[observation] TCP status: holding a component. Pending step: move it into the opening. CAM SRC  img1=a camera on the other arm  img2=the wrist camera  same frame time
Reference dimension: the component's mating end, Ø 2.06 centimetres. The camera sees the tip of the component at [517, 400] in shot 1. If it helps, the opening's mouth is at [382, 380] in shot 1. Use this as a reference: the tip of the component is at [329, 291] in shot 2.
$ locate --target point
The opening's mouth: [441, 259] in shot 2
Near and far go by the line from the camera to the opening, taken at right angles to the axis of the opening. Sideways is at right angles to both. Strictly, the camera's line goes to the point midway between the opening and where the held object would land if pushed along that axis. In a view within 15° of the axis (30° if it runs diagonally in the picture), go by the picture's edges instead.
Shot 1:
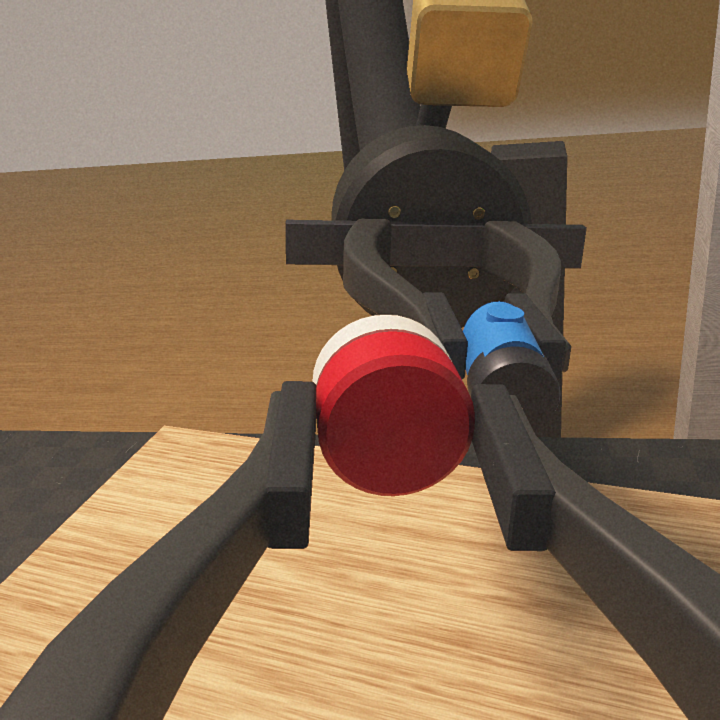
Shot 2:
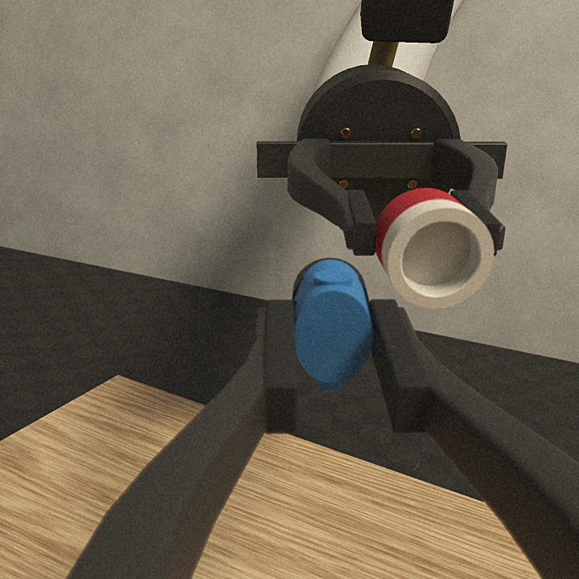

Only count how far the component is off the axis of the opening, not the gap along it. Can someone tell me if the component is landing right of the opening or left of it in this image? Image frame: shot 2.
It's landing left of it.
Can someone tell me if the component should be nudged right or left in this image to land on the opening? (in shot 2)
It should be nudged right.
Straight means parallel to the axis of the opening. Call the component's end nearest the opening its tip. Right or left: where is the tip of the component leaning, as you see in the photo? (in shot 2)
right
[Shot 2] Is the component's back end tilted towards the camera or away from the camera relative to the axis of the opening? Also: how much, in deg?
6 deg towards
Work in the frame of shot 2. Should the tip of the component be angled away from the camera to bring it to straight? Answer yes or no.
no
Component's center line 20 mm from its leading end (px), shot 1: [502, 362]
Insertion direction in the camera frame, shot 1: [0.10, 0.38, -0.92]
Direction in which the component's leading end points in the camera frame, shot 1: [0.01, 0.44, -0.90]
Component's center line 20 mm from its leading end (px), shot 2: [331, 318]
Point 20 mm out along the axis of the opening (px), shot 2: [463, 287]
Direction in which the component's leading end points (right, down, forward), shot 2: [0.03, -0.33, 0.94]
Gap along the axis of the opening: 4.1 mm
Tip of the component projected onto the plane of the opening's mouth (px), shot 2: [327, 286]
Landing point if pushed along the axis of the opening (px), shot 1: [522, 407]
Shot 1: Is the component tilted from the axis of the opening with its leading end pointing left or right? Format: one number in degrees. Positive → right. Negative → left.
-6
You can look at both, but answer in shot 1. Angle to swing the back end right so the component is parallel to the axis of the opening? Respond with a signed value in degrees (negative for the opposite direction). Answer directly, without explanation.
-6
